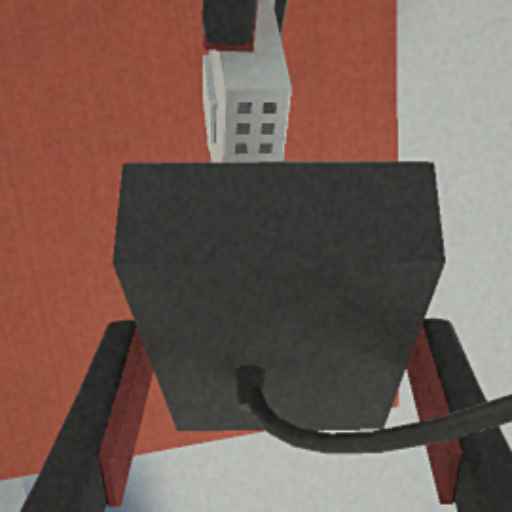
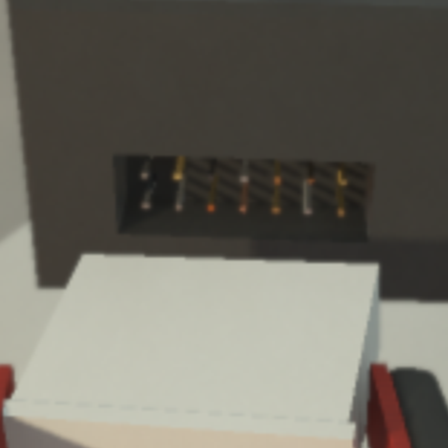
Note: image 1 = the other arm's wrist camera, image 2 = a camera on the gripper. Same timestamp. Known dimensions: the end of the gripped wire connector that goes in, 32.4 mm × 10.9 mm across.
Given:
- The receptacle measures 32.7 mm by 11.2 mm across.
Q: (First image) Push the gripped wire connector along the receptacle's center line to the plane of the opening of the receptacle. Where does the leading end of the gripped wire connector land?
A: [251, 283]
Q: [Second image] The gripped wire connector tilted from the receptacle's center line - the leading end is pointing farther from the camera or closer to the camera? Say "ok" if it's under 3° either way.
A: closer
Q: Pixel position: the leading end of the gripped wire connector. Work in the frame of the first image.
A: [252, 167]
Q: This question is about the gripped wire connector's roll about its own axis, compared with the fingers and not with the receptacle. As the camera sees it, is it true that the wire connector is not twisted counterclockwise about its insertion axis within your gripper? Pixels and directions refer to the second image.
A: No
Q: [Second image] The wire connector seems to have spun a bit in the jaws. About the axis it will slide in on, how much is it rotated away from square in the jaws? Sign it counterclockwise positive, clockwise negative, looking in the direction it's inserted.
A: 7°
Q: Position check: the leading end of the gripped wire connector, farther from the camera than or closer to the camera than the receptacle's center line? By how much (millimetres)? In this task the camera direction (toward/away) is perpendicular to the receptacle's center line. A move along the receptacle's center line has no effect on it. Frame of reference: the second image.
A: 0.0 mm
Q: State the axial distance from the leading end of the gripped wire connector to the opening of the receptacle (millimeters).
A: 24.0
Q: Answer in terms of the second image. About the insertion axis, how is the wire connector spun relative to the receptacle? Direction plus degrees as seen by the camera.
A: CCW 6°
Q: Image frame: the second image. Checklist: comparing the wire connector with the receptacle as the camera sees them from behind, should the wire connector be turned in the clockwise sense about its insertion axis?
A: Yes
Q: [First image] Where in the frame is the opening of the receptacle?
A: [251, 283]
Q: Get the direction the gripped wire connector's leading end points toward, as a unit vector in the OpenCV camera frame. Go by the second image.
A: [0.20, -0.69, 0.70]
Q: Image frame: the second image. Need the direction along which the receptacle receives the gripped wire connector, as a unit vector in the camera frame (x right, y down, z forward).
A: [0.05, -0.61, 0.79]
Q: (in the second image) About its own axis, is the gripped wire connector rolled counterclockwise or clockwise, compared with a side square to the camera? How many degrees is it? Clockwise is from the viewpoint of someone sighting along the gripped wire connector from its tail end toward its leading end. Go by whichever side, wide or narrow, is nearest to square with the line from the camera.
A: 21° counterclockwise
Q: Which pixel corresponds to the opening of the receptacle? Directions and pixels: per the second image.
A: [243, 199]
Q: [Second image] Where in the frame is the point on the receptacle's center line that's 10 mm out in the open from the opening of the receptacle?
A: [239, 237]
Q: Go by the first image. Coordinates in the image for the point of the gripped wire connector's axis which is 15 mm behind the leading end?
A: [243, 113]
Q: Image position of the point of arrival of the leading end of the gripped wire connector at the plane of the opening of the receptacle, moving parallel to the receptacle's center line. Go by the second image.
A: [242, 199]
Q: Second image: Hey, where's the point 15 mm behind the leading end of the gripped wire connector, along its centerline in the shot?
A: [202, 389]
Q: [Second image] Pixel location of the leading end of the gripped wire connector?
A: [232, 298]
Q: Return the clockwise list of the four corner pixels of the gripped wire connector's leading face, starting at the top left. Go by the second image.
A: [84, 252], [378, 263], [380, 343], [102, 329]
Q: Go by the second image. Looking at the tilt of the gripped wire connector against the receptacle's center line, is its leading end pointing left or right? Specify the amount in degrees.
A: 8° right
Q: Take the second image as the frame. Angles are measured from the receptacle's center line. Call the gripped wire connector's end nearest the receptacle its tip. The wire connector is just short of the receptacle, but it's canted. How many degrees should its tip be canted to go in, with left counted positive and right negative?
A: +8°
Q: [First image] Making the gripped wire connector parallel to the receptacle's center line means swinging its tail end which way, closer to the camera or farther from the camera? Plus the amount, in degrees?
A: 9° closer
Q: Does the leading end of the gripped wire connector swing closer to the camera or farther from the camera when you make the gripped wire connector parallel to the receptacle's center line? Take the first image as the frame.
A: farther
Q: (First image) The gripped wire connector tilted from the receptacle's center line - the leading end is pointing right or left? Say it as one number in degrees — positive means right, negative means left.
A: 7
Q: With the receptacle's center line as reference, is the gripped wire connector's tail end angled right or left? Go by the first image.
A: left
